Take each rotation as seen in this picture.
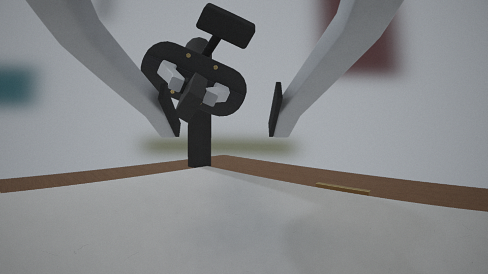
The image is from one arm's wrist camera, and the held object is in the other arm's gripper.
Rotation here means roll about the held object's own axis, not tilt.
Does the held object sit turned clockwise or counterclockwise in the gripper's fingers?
clockwise
